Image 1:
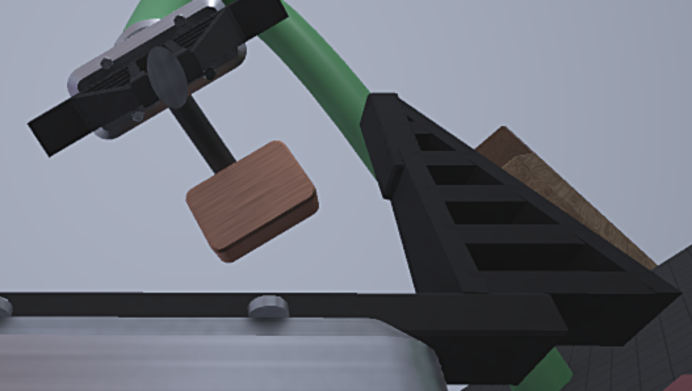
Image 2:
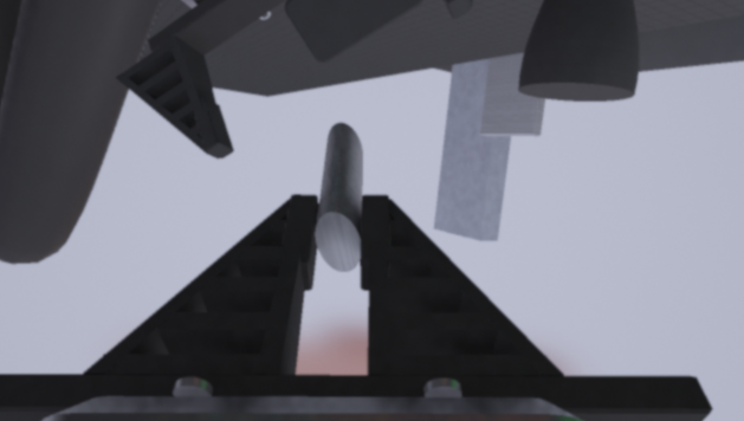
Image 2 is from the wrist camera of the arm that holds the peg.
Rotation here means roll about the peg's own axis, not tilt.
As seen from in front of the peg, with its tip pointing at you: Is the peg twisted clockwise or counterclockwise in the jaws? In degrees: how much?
clockwise, 8°

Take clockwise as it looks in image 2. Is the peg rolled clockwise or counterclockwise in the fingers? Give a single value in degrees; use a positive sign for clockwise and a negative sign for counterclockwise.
-8

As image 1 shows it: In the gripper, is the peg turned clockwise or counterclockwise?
clockwise

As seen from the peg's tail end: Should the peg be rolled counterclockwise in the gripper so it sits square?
no
